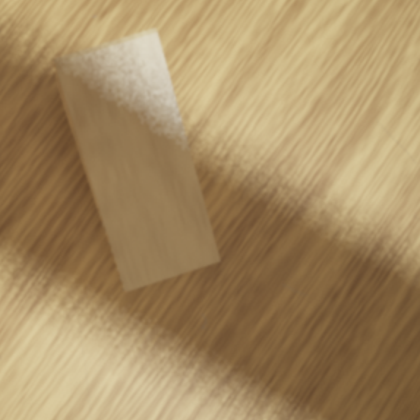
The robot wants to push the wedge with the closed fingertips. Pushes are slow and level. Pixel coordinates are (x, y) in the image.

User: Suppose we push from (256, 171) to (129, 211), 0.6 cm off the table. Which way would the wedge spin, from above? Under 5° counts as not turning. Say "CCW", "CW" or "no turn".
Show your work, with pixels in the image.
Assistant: In the image, it goes mostly left.
The center of mass is at (128, 139).
The push's line passes below the center of mass.
Pushing left, below the center of mass, turns it clockwise.
Answer: CW
